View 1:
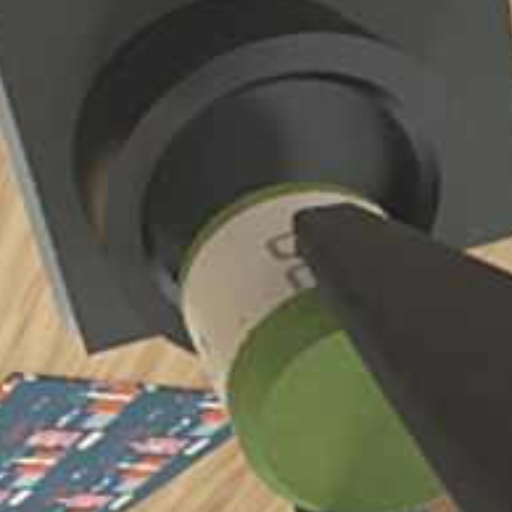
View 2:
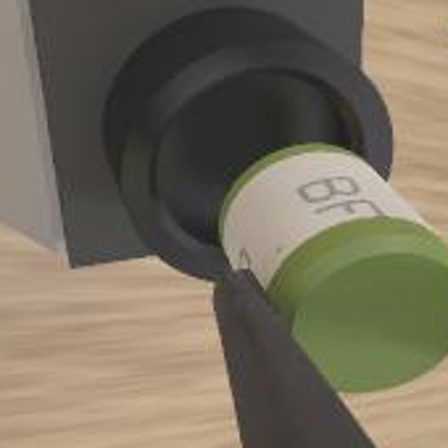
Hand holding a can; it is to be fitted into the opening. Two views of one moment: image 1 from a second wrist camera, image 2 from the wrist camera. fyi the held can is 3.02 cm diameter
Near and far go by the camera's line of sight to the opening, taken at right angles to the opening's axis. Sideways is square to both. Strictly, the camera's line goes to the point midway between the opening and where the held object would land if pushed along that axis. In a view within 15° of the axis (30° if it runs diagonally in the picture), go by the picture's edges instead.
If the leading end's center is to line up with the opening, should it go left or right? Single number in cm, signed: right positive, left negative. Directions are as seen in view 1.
0.58

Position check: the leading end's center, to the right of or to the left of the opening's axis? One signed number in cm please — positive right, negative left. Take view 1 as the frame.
-0.58

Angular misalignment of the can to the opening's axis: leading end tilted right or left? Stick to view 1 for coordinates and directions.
right

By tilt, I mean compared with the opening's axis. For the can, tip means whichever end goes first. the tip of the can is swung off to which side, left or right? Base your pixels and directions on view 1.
right

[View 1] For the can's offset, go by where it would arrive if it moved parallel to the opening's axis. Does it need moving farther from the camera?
No.

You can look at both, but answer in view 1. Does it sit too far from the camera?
Yes.
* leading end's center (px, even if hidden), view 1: (286, 276)
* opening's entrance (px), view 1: (288, 210)
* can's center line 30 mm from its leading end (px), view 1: (362, 393)
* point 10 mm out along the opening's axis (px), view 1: (312, 238)
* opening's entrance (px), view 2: (255, 170)
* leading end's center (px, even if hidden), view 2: (296, 211)
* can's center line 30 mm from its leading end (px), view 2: (362, 303)
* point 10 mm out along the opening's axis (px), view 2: (272, 191)
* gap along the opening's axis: 1.08 cm
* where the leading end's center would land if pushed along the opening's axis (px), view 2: (277, 187)
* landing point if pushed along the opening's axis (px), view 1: (261, 244)
